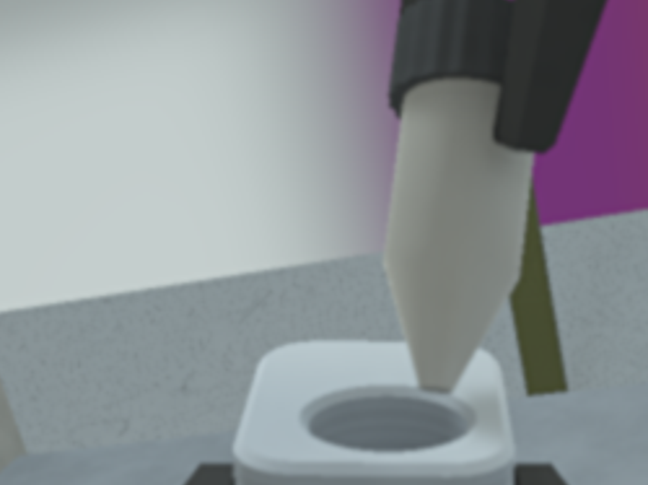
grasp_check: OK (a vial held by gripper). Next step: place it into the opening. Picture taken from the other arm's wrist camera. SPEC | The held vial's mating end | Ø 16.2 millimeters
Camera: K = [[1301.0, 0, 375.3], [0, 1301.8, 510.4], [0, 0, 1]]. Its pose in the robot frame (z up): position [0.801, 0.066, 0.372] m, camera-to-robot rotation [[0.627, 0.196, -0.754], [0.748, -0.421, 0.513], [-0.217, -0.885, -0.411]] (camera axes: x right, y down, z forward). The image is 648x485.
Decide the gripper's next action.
Swing the vial's back end 6 deg to the left and 33 deg nearer to the camera, pivoting on its tip. Shift the vial 6 mm to the left and 1 mm nearer to the camera. Then guide it straight in.

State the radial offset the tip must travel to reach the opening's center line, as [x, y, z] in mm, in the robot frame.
[-2.7, -4.9, 1.2]

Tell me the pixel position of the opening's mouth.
[387, 416]

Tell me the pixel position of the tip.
[435, 389]

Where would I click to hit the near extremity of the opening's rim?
[386, 448]

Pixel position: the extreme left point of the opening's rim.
[308, 415]

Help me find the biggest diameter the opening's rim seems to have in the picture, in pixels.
159

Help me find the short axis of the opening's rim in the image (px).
60

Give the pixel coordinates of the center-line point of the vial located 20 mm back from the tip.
[456, 225]

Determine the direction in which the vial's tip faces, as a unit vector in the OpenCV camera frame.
[-0.13, 0.99, -0.11]

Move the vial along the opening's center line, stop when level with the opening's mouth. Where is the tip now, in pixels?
[435, 413]

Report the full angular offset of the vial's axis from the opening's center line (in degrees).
33
